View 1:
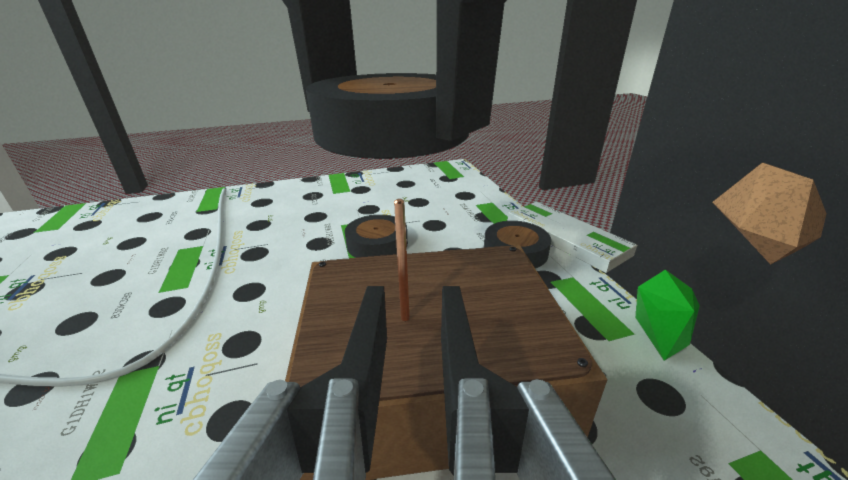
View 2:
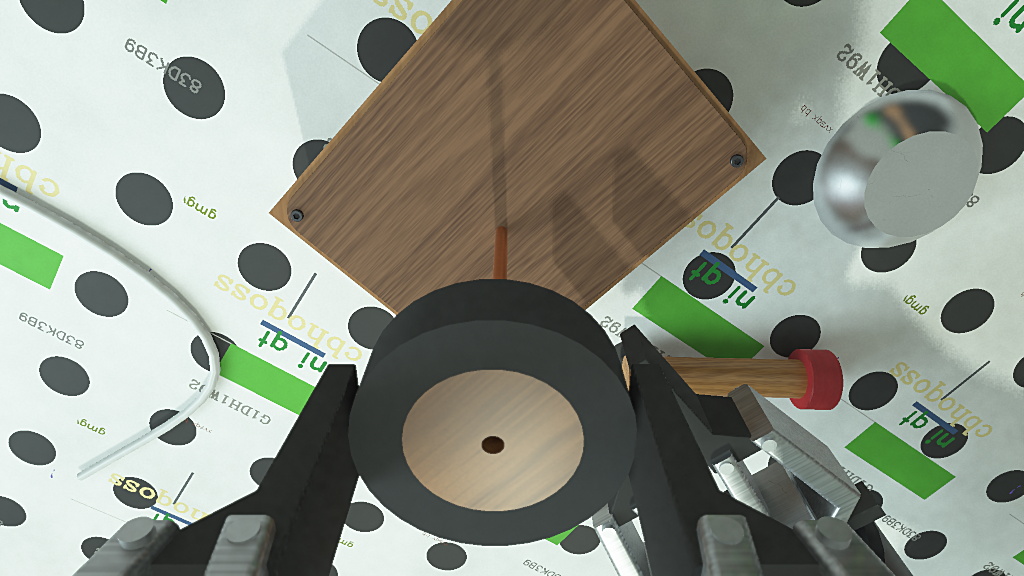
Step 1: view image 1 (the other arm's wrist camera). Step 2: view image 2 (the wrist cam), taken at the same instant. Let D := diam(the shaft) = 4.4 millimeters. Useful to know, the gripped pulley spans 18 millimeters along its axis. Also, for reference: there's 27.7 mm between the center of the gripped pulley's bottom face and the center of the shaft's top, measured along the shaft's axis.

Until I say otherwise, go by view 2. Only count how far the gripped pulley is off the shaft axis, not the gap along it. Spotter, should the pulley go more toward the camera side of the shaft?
Yes
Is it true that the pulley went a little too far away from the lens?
Yes
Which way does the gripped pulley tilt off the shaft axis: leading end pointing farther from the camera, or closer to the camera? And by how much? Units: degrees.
0.0°
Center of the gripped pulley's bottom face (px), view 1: (392, 134)
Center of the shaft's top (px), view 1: (399, 199)
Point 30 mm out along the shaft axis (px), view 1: (395, 127)
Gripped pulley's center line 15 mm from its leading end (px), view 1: (390, 92)
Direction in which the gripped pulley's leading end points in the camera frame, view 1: [0.01, 0.86, 0.51]
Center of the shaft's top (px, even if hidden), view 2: (498, 323)
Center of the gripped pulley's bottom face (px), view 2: (495, 391)
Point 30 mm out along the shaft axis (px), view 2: (495, 392)
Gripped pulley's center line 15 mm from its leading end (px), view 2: (493, 435)
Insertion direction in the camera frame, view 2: [0.00, -0.45, 0.89]
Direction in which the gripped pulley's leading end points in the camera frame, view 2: [0.00, -0.45, 0.89]
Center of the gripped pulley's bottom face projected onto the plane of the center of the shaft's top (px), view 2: (497, 329)
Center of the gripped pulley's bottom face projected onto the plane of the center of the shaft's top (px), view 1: (396, 201)
